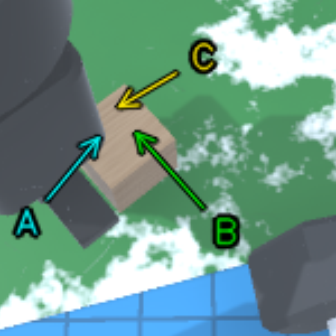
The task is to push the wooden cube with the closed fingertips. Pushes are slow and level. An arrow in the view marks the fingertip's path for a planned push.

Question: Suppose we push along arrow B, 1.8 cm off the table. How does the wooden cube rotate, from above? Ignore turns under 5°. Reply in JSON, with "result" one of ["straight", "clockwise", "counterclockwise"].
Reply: {"result": "counterclockwise"}
